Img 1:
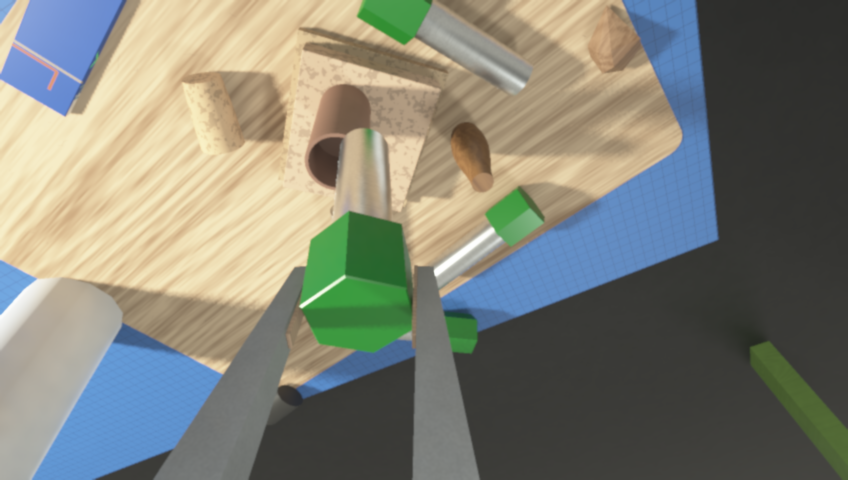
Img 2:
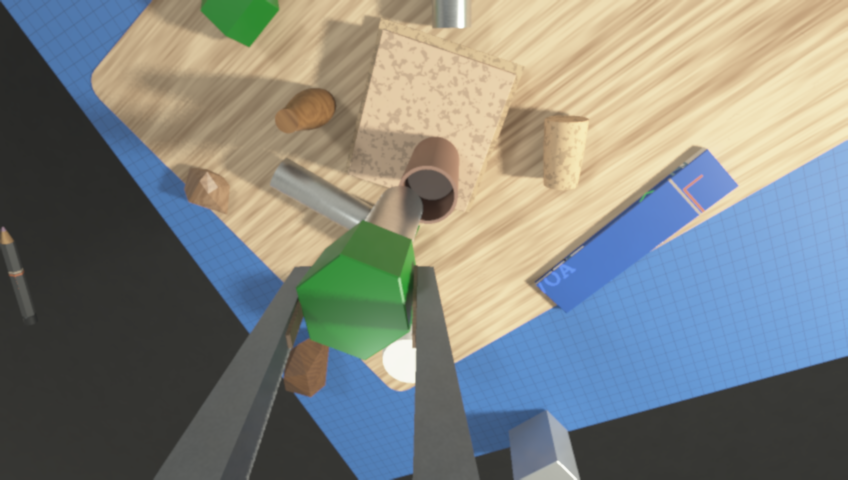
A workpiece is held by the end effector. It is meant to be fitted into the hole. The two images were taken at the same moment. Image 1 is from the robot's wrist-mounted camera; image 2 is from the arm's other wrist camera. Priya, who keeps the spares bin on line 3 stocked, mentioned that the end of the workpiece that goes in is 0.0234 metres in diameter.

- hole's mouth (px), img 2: (427, 195)
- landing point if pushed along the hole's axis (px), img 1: (364, 149)
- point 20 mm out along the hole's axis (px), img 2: (424, 209)
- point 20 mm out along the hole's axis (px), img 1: (334, 183)
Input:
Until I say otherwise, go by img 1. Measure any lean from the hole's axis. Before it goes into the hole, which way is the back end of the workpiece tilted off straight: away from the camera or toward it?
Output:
The back end is tilted 2.9° away from the camera.
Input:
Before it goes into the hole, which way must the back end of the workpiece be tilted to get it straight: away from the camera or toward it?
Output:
The back end must be tilted 2.9° toward the camera.
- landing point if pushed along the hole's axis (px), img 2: (400, 207)
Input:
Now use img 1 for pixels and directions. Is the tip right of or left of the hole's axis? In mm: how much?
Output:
right, 12.6 mm
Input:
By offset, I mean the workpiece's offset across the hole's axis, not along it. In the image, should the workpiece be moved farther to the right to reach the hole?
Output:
No
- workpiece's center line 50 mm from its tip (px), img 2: (383, 243)
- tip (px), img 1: (364, 150)
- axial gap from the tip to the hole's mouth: 0.8 mm
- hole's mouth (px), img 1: (337, 163)
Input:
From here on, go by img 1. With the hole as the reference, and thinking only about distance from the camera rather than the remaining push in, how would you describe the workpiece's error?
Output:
Closer to the camera than the target
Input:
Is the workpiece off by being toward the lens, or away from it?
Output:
Toward the lens, 9.1 mm.
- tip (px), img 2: (400, 207)
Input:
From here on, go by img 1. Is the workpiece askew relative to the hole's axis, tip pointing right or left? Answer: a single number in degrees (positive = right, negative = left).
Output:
-0.9
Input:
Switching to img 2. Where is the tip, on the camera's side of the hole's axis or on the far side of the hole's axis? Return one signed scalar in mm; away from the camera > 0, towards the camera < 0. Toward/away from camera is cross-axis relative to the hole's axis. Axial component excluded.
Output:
10.3
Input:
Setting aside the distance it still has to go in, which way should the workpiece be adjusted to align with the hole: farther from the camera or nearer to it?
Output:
Nearer
